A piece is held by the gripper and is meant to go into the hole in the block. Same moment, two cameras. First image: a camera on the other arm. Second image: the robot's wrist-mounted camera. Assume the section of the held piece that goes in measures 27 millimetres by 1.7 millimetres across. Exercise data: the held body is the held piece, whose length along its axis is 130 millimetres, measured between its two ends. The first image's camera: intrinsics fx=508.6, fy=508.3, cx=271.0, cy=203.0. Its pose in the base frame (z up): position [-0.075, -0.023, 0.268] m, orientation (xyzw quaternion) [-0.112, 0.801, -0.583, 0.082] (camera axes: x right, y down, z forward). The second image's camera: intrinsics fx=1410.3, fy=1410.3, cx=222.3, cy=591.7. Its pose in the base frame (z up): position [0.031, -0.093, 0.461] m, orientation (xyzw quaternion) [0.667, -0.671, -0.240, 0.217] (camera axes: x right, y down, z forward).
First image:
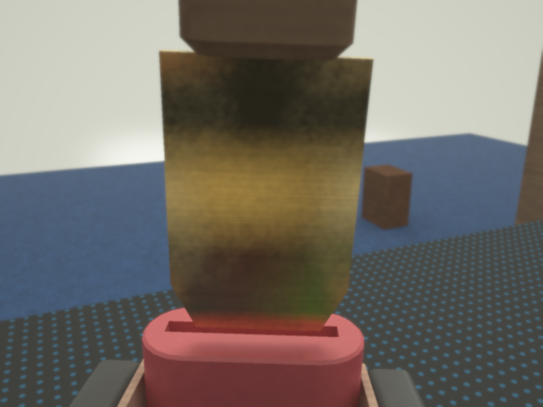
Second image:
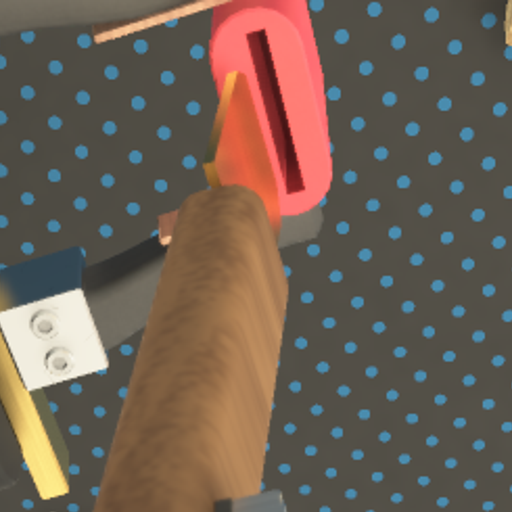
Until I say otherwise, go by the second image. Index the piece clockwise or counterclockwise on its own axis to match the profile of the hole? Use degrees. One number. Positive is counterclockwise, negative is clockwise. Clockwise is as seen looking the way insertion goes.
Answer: -1
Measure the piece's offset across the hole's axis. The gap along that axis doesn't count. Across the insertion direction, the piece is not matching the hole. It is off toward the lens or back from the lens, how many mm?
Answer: Back from the lens, 1.9 mm.
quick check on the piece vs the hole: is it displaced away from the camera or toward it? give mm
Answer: away from the camera, 1.9 mm
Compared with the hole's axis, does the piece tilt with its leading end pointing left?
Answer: No
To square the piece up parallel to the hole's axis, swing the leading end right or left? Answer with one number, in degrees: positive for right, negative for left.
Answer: -5
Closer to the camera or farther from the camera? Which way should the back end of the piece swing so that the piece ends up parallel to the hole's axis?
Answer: Closer
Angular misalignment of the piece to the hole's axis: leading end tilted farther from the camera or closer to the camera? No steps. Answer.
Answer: Closer
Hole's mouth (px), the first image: (252, 328)
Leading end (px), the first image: (258, 327)
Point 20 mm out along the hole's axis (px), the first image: (253, 215)
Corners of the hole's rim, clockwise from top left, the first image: (168, 320), (337, 326), (339, 337), (164, 331)
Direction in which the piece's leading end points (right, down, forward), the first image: [-0.04, 0.92, 0.39]
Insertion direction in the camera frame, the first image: [-0.02, 0.95, 0.31]
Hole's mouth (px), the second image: (276, 114)
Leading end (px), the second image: (259, 131)
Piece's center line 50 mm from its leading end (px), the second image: (229, 274)
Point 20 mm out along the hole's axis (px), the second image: (277, 160)
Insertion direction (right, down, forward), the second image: [0.02, -0.63, 0.78]
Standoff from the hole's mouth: 2.3 mm
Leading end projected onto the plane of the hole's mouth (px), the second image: (259, 125)
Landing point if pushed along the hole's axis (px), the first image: (257, 340)
